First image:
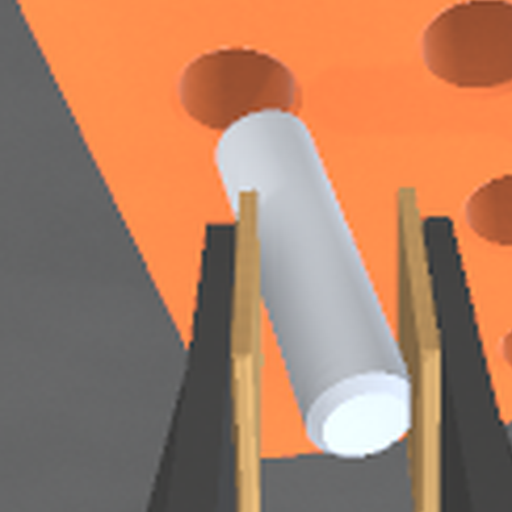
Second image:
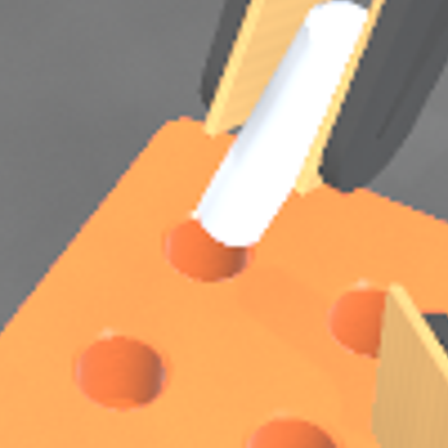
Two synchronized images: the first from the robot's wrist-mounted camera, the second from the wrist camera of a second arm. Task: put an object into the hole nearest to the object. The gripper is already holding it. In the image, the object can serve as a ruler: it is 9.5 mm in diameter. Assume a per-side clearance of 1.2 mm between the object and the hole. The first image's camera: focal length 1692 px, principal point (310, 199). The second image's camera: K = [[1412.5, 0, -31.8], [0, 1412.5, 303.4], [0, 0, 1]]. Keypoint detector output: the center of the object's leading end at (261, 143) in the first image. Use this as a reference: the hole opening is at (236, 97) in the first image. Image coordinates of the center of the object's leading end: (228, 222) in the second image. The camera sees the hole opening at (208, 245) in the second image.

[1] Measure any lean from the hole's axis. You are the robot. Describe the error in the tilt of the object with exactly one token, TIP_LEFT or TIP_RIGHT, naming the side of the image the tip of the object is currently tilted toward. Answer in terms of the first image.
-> TIP_LEFT
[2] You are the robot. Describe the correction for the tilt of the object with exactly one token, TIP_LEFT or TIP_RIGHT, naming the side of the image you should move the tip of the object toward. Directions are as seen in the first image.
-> TIP_RIGHT
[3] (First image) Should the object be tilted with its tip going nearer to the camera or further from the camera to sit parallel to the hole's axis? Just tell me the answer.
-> nearer
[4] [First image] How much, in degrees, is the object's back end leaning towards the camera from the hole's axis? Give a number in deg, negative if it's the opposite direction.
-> 8
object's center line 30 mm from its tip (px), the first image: (338, 351)
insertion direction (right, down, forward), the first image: [-0.02, -0.73, 0.68]
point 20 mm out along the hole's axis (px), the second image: (223, 146)
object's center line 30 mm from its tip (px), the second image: (318, 75)
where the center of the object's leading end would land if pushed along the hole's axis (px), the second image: (222, 254)
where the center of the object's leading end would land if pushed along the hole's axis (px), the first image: (261, 95)
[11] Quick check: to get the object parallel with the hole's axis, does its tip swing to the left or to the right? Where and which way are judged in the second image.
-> right
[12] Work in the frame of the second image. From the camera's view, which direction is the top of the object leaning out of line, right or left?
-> Right
